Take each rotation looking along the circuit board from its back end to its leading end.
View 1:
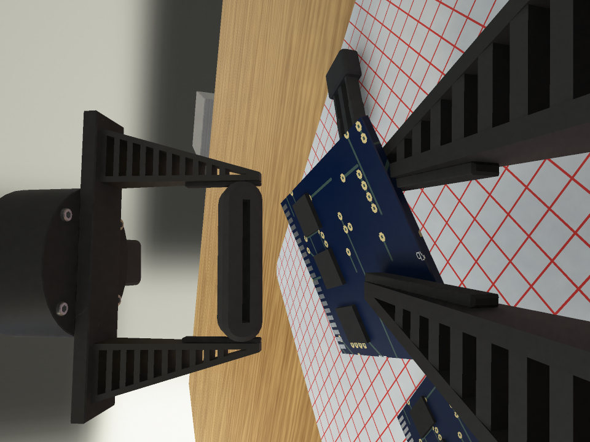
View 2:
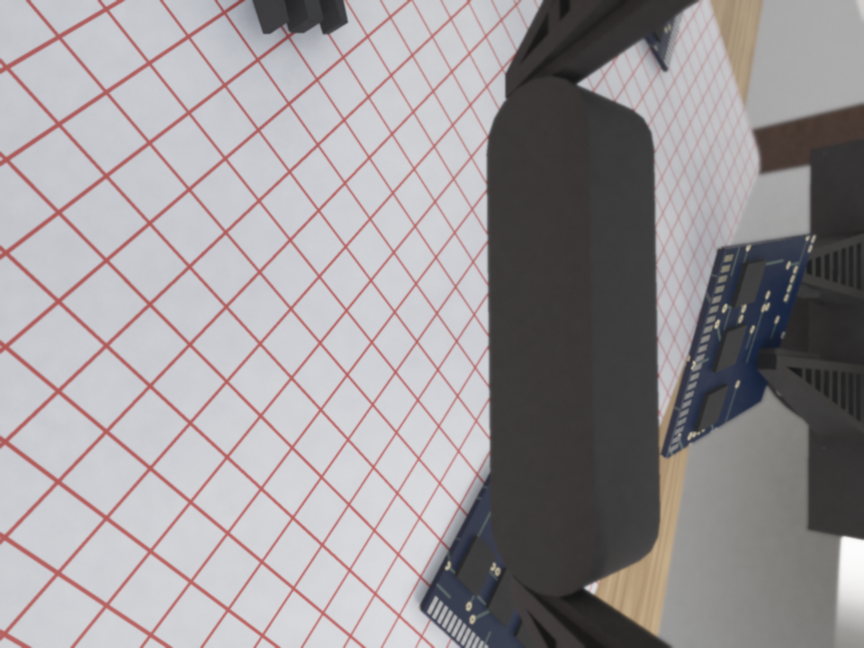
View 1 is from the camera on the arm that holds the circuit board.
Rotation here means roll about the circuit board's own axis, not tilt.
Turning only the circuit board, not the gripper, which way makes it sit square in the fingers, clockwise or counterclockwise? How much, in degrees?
Clockwise, 20 degrees

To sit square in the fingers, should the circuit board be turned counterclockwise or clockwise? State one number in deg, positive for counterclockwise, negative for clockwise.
-20
